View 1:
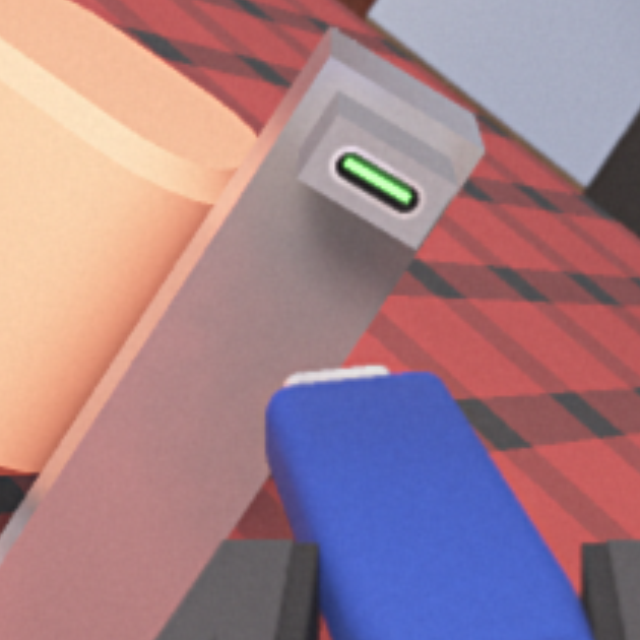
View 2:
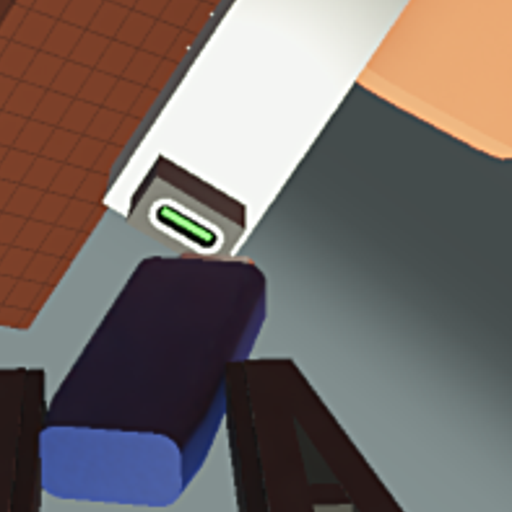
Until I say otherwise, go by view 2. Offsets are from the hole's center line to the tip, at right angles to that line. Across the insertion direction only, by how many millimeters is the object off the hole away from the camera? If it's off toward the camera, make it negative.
-7.0 mm
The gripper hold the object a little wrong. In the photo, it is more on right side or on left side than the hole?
Right side
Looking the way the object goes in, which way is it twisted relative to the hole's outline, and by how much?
Counterclockwise, 33°
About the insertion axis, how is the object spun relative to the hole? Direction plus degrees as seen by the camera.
CCW 33°
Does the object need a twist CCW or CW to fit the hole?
It needs a 33° twist CW.
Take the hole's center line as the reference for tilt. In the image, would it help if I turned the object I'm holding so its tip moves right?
No
